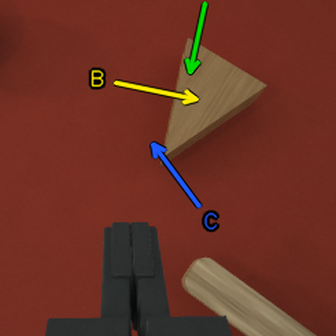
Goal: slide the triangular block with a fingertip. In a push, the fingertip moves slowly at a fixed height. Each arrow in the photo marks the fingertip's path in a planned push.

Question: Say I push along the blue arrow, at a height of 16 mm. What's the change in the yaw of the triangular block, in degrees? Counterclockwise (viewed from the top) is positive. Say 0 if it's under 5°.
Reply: -20
